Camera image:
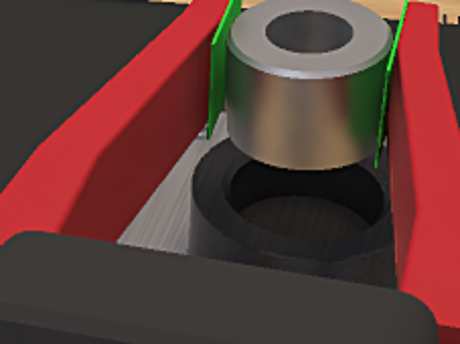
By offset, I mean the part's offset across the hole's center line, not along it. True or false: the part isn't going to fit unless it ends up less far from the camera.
False

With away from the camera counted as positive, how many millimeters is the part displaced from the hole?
-8.2 mm

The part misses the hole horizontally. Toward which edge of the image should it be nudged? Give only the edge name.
right

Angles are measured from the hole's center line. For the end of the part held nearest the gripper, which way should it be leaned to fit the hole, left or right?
right

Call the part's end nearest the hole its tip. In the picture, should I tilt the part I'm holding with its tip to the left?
Yes
